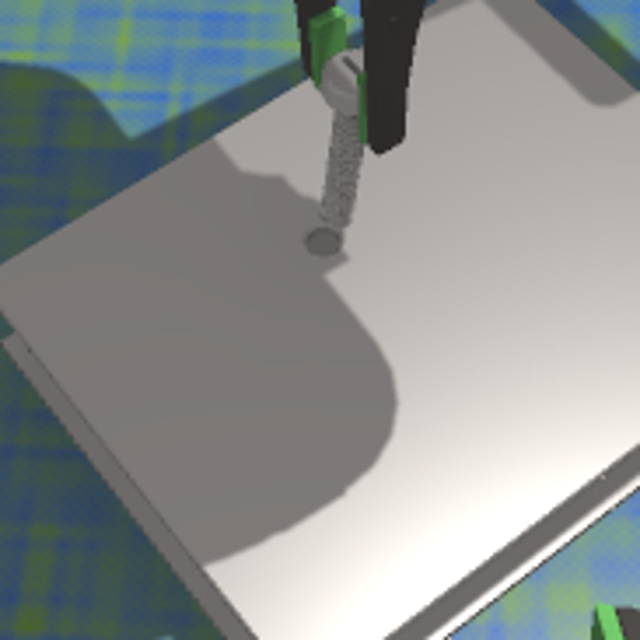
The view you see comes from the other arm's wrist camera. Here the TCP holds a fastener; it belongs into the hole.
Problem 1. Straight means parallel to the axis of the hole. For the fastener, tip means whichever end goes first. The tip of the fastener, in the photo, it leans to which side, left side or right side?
left

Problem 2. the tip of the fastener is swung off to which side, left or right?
left
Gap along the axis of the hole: 5.3 mm
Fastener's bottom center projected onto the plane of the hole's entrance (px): (336, 233)
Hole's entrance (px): (323, 239)
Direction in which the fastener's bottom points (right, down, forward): [-0.09, 0.60, 0.79]
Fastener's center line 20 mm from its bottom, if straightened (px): (335, 149)

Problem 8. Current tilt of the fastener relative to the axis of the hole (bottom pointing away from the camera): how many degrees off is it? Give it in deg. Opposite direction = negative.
-4.8

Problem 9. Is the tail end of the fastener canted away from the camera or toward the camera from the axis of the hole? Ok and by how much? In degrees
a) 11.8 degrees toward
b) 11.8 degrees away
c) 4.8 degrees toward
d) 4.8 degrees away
d
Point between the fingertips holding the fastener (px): (353, 108)

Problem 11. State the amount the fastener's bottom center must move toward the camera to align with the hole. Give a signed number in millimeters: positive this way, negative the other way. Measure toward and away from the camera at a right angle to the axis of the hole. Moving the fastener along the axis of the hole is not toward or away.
1.1

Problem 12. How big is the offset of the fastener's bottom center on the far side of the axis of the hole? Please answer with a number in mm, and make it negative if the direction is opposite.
1.1
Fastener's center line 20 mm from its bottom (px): (347, 142)
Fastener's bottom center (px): (336, 217)
